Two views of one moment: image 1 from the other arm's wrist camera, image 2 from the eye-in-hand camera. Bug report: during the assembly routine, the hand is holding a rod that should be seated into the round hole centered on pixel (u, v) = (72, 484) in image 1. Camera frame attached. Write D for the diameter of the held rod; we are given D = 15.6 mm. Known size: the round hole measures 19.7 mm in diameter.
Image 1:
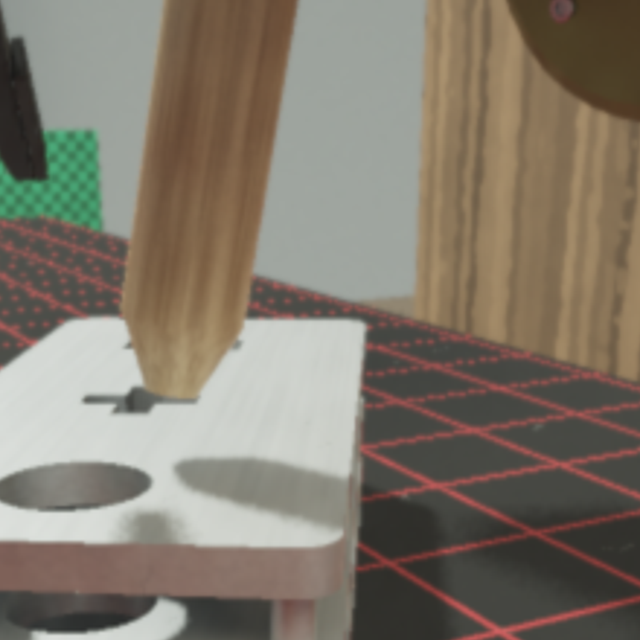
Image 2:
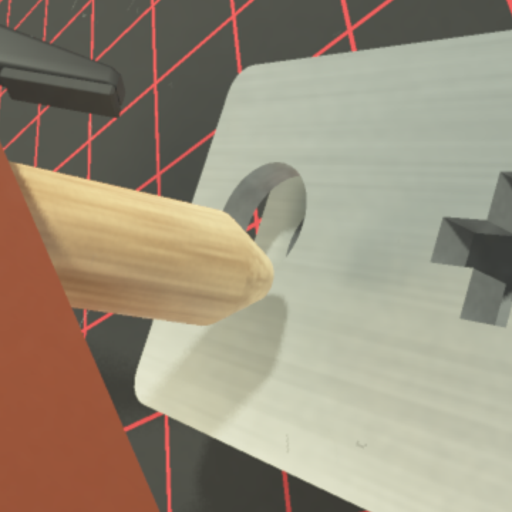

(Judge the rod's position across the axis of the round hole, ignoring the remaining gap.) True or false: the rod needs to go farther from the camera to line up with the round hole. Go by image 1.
False
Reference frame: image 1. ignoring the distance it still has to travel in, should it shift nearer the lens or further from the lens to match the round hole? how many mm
nearer the lens, 10.7 mm
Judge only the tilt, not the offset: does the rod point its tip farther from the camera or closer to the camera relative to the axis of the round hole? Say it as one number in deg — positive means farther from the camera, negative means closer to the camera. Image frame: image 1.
-4
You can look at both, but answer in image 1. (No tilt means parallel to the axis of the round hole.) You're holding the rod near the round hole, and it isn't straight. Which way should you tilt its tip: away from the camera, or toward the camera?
away
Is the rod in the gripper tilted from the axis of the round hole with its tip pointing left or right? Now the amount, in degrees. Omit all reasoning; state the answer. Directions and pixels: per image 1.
11° left
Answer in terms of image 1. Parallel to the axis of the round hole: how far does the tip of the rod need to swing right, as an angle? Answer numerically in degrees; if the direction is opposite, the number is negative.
+11
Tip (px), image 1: (171, 392)
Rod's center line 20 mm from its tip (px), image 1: (195, 232)
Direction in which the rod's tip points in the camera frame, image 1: [-0.17, 0.94, 0.29]
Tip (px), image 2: (254, 276)
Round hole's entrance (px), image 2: (259, 220)
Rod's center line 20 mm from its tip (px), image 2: (141, 254)
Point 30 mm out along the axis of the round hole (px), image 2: (102, 149)
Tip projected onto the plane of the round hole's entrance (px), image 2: (298, 294)
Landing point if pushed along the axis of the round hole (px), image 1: (173, 455)
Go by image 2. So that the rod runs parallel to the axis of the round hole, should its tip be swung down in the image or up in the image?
Down
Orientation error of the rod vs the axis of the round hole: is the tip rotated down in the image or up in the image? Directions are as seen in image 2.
Up
